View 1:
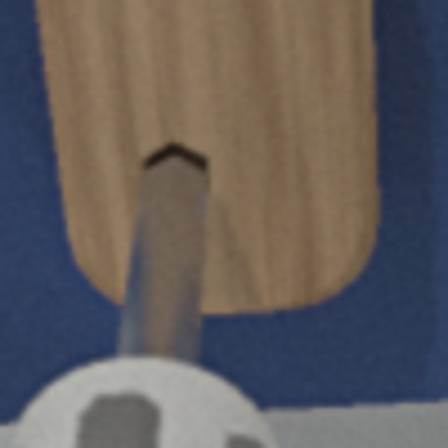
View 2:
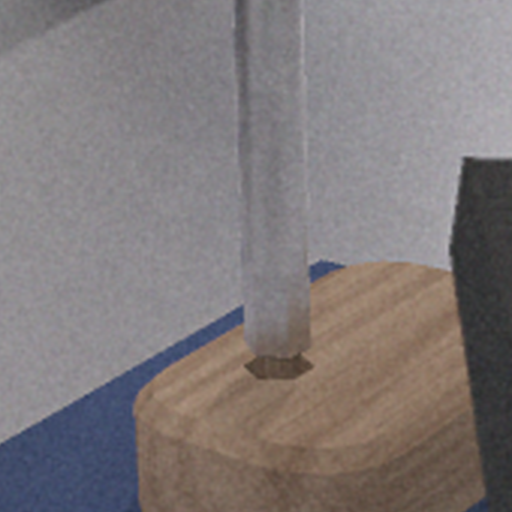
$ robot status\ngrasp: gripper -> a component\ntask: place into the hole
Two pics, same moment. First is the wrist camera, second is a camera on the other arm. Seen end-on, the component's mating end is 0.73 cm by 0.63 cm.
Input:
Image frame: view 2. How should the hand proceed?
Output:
Turn the component 6° counterclockwise, as seen from its tail end. Then slide it straight in.
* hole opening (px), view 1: (175, 176)
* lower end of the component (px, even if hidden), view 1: (174, 187)
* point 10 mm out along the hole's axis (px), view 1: (170, 224)
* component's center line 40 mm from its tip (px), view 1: (152, 402)
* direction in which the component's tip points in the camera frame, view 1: [0.05, -0.66, 0.75]
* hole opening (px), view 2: (279, 366)
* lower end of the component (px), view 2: (278, 348)
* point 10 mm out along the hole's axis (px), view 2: (276, 281)
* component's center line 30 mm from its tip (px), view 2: (269, 86)
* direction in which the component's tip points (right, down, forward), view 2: [0.06, 0.94, 0.34]
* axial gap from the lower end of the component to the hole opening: 2.1 mm
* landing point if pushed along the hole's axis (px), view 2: (278, 366)
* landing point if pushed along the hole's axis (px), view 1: (175, 177)
